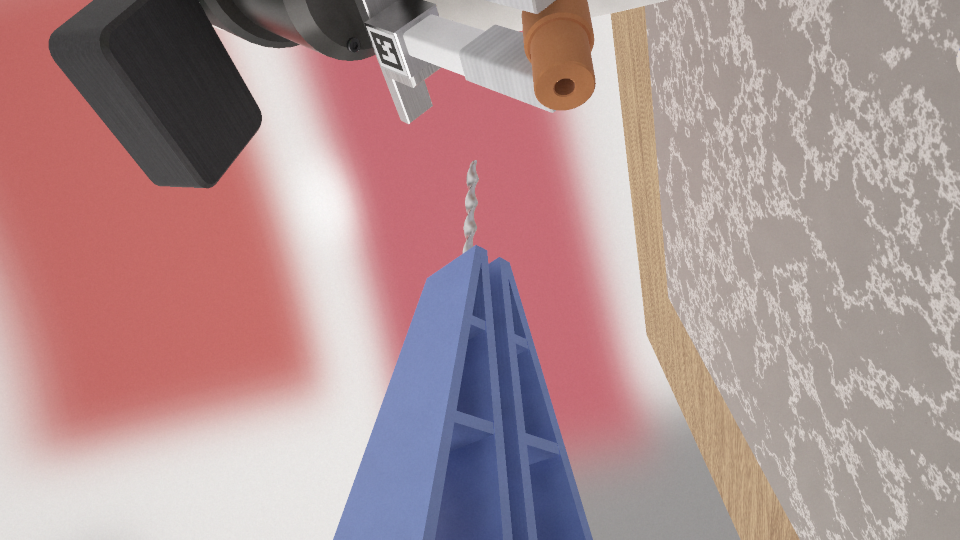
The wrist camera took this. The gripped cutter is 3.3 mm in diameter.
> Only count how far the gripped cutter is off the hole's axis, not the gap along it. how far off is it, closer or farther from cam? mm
farther, 22.2 mm
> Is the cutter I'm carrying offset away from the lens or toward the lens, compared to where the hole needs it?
It's offset away from the lens.
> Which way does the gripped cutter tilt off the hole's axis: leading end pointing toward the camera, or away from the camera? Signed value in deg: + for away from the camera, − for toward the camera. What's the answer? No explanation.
1.4
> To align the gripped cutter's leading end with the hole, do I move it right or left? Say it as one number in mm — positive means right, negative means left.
23.9
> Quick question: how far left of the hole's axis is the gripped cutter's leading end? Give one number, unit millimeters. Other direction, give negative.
23.9
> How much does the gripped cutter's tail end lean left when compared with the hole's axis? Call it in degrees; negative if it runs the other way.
1.9
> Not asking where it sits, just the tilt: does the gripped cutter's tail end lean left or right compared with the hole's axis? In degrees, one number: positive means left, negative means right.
1.9
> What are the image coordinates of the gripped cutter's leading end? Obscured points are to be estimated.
(473,163)
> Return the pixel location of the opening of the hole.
(564,87)
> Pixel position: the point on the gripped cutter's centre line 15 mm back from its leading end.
(471,206)
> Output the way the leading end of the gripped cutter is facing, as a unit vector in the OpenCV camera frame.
[0.03, -0.81, 0.59]
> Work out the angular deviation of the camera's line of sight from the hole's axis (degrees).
39.8
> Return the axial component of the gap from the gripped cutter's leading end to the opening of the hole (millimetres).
0.7
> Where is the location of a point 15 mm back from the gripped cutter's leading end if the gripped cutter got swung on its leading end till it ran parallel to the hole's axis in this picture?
(473,207)
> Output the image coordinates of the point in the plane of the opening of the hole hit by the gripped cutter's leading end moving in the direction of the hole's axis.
(473,162)
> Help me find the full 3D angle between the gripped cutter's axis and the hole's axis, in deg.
2.4
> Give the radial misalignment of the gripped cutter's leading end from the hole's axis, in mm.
32.6
